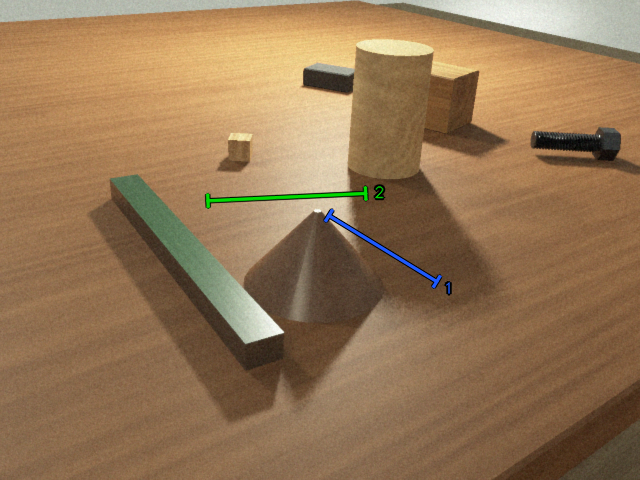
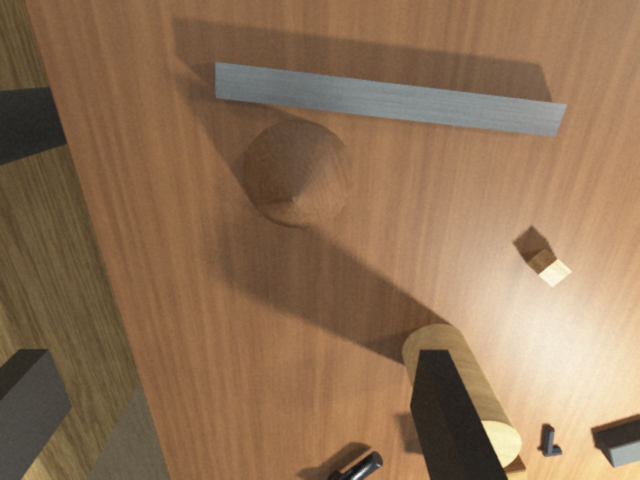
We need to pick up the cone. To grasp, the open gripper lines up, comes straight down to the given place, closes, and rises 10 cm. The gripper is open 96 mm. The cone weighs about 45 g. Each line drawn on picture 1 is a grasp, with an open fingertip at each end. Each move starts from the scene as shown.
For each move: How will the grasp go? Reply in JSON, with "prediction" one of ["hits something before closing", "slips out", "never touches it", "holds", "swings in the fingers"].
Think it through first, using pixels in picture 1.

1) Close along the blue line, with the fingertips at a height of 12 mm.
Open fingertips: [328, 215] and [436, 281]
Way in: clear.
Between the pads: nothing. They close 5 mm to the side of it.
Answer: {"prediction": "never touches it"}

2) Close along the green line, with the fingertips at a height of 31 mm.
Open fingertips: [207, 200] and [365, 193]
Way in: clear.
Between the pads: nothing. They close 26 mm to the side of it.
Answer: {"prediction": "never touches it"}
